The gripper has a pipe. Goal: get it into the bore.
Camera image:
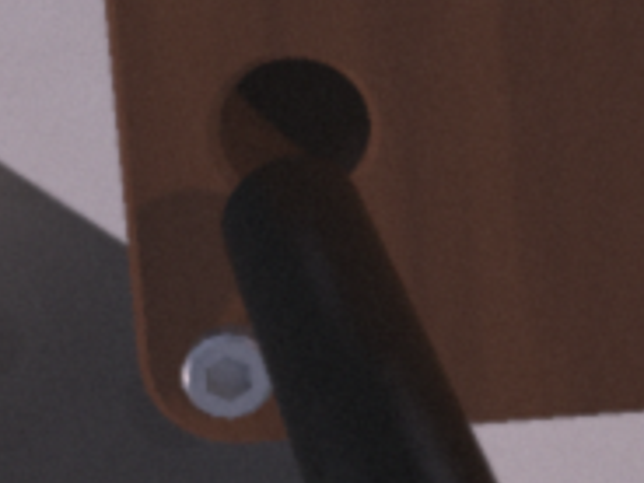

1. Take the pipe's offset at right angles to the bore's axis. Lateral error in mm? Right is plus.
0.8 mm

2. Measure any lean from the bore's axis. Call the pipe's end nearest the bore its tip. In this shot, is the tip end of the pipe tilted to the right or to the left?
It's tilted to the left.

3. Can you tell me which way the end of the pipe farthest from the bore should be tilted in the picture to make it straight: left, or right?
Left

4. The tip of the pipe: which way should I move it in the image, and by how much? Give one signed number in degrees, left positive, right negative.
-14°
